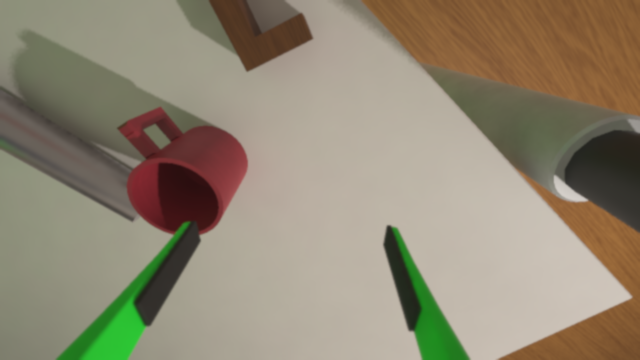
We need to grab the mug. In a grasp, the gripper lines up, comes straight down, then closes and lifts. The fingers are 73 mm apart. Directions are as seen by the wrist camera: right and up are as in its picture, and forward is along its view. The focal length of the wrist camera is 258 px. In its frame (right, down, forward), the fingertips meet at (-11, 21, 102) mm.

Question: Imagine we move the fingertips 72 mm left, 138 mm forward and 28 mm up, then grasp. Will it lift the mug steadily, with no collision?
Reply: Yes

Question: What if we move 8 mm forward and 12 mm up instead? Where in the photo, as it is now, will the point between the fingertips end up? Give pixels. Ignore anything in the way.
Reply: (294, 200)

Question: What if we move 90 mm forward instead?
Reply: (304, 207)

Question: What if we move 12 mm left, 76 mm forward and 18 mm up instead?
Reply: (286, 184)

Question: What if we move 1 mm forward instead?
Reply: (292, 232)

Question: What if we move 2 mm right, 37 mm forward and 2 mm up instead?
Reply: (304, 215)

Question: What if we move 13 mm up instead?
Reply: (291, 199)

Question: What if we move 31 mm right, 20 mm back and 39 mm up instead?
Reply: (383, 121)

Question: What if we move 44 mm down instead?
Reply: (291, 345)
